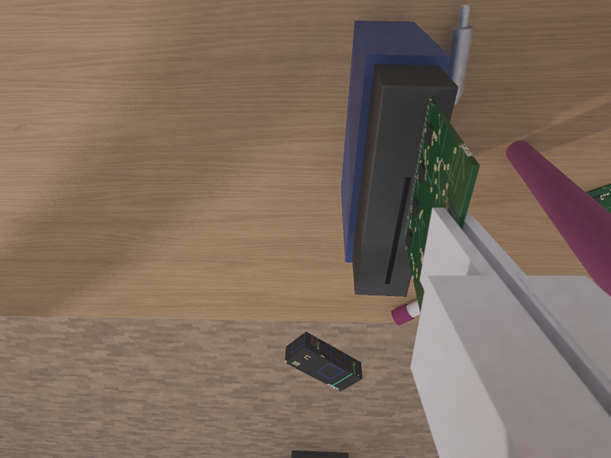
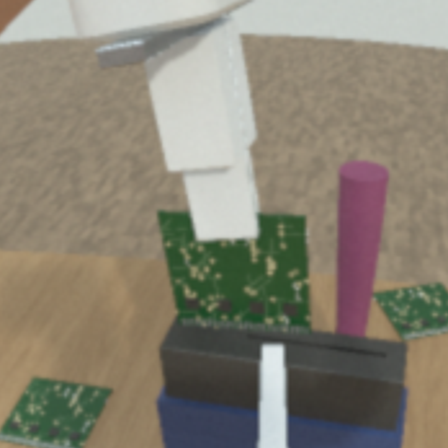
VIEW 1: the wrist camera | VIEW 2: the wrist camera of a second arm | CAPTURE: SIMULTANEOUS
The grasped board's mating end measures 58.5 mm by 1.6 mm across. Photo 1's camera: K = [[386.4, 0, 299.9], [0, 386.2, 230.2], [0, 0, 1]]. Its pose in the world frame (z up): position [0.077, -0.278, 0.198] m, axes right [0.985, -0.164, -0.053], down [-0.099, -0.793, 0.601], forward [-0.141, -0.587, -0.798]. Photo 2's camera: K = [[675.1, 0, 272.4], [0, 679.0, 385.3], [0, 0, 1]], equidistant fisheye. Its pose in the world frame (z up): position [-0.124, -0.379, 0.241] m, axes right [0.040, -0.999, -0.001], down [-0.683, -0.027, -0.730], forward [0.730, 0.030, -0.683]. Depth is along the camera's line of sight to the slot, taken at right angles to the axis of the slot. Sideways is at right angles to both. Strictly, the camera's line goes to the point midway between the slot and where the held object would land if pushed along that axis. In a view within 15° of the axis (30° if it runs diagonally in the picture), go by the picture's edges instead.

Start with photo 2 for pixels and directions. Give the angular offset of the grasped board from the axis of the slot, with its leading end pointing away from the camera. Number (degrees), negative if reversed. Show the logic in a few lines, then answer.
If it were straight, the grasped board would be seen about 52° from end-on
It's seen about 50° from end-on
Its rear end leans 52 - 50 = 2° towards the camera, so its leading end points away from the camera
Answer: 2
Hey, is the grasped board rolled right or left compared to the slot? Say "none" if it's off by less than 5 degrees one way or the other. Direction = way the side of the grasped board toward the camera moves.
none
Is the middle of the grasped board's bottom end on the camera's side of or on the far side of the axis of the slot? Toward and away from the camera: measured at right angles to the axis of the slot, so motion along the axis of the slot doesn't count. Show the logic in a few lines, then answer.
Photo 2: leading end at (244, 328), slot at (315, 345)
Photo 1: leading end at (416, 175), slot at (396, 236)
Let g be the gap along the axis, d the offset away from photo 2's camera, and s the offset to the right in photo 2
s ≈ -30.5 mm
In photo 2 it looks 5.7 mm out along the axis: 0.77 g + 0.64 d + 0.04 s = 5.7
In photo 1 it looks 12.7 mm across the axis (right is positive): 0.99 d - 0.13 s = 12.7
Solving: g = 1.7 mm, d = 8.8 mm
Answer: Far side
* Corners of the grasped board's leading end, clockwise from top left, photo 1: (428, 101), (432, 101), (407, 235), (403, 235)
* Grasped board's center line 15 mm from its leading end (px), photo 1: (423, 193)
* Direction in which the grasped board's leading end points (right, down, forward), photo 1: [0.10, -0.55, 0.83]
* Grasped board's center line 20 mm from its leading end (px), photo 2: (239, 290)
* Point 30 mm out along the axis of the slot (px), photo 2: (318, 286)
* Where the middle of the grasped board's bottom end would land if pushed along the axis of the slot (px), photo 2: (244, 331)
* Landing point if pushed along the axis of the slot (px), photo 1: (415, 172)
